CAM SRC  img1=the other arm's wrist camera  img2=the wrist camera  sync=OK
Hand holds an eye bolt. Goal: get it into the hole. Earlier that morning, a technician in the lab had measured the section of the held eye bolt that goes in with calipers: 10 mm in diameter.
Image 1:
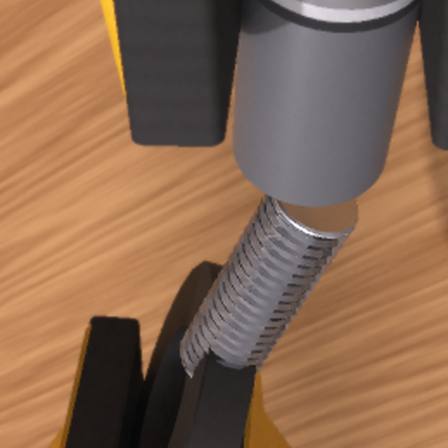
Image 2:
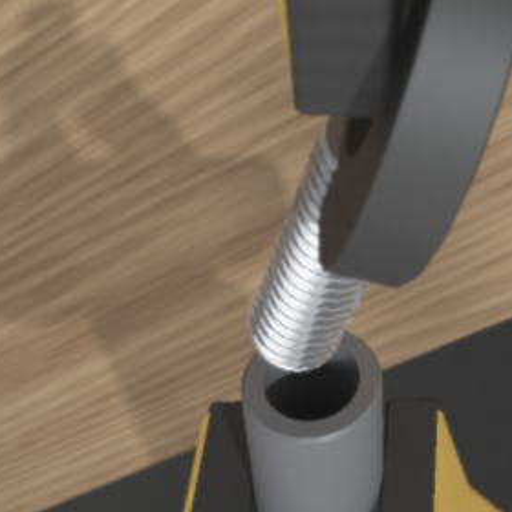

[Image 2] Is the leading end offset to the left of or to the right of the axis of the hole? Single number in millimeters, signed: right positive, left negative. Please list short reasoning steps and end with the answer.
Leading end at (293, 330), hole at (311, 379)
Gap along the axis ≈ 7.9 mm
Pushed straight in, it lands at (297, 378)
Its miss has a component of 14.0 px left
Scale that way ≈ 9.42 px/mm
Offset = 14.0 / 9.42 = 1.5 mm
=> -1.5

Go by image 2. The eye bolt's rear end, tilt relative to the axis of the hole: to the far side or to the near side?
Near side

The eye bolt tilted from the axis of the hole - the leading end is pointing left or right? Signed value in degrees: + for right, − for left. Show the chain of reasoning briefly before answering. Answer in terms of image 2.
Leading end at (293, 330)
30 mm back along its center line: (374, 145)
If it were straight, that would be at (273, 105)
The difference has a component of 96.6 px right
At about 11.63 px/mm, that's 96.6 / 11.63 = 8.3 mm
Its rear end leans asin(8.3 / 30) = 16° that way, so its leading end points left
=> -16
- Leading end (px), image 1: (317, 197)
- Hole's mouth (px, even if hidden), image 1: (309, 147)
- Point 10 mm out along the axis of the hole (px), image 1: (300, 209)
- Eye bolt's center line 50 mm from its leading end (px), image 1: (168, 438)
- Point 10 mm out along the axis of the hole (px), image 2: (307, 318)
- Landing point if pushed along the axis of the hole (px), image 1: (325, 147)

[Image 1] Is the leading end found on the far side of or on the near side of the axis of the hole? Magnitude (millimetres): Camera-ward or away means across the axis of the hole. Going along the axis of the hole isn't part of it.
Far side, 0.2 mm

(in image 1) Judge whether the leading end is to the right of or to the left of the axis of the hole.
Right

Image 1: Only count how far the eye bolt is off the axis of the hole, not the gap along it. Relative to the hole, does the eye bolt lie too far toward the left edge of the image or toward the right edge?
It lies too far toward the right edge.
